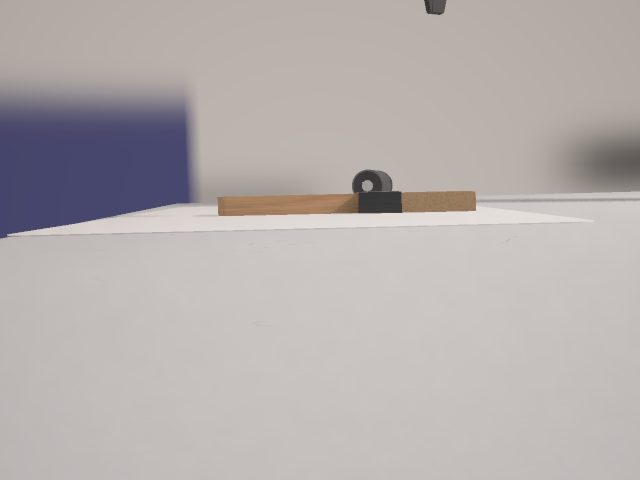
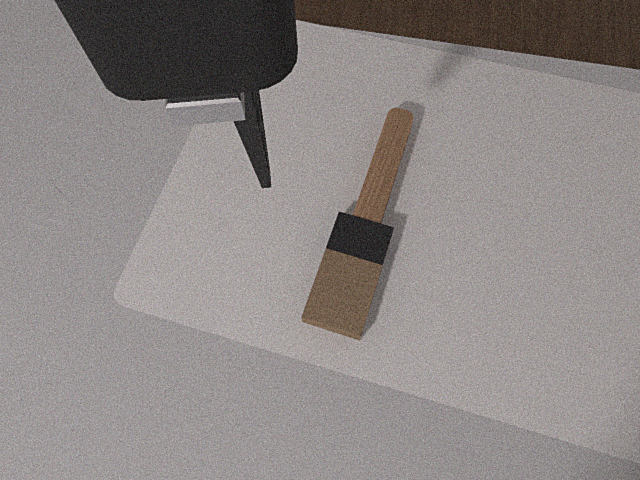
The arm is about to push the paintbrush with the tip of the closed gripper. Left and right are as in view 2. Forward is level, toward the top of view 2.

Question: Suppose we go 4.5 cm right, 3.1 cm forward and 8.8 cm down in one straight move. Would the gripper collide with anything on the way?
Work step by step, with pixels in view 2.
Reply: Path of the gripper's tip: (266, 178) to (359, 208)
Height above the table: 11.3 cm to 2.4 cm
Nothing is in the way.
Answer: No.
